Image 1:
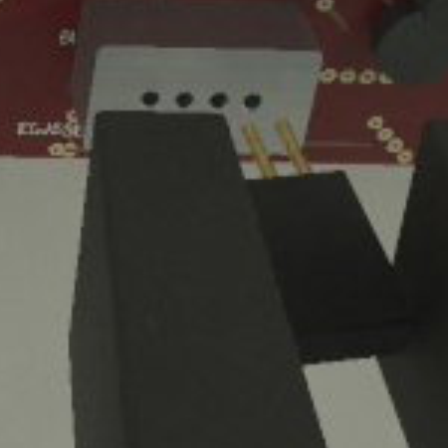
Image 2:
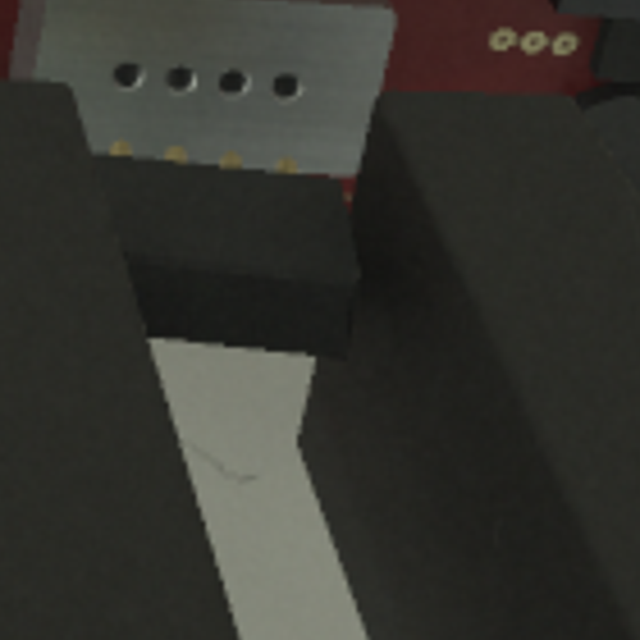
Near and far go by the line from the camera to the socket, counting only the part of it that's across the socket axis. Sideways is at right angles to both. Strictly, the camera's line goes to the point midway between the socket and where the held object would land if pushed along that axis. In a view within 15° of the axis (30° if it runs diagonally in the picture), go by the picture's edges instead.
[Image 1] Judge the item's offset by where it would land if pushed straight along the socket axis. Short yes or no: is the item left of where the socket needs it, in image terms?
No

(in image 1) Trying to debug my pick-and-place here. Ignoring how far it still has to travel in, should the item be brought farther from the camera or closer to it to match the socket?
Farther

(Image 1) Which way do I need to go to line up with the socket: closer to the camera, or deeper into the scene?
Deeper into the scene.

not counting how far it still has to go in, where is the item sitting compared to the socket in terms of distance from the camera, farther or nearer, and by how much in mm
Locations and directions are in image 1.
nearer, 0.8 mm

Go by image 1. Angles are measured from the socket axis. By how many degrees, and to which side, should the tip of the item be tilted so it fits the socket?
4° to the right

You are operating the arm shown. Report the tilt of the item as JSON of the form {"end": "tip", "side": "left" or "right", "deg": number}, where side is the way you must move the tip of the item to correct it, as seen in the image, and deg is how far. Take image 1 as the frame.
{"end": "tip", "side": "right", "deg": 4}

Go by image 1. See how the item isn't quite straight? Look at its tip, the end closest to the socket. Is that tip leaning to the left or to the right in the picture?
Left

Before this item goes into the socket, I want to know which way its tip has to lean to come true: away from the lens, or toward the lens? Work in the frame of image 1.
Away from the lens

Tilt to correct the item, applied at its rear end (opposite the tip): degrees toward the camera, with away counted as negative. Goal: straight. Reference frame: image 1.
12°

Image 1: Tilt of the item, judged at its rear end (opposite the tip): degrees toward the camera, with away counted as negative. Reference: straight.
-12°
